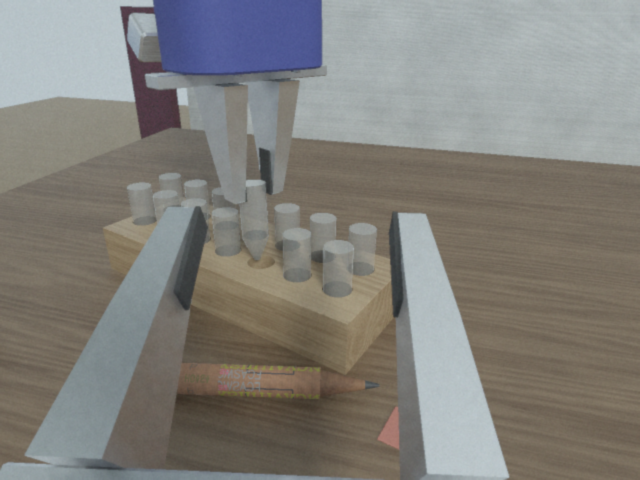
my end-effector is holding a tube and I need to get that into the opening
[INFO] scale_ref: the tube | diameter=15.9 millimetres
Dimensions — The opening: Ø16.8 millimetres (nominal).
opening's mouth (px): (261, 262)
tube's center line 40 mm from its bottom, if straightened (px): (254, 198)
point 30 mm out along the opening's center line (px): (258, 216)

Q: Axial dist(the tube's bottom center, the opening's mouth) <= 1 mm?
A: yes
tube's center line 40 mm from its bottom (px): (252, 196)
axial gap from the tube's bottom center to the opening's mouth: 0.4 mm
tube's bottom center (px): (257, 258)
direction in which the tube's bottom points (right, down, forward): [0.02, 0.94, 0.35]

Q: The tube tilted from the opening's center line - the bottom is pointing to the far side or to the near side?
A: near side
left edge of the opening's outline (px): (247, 262)
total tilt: 6°
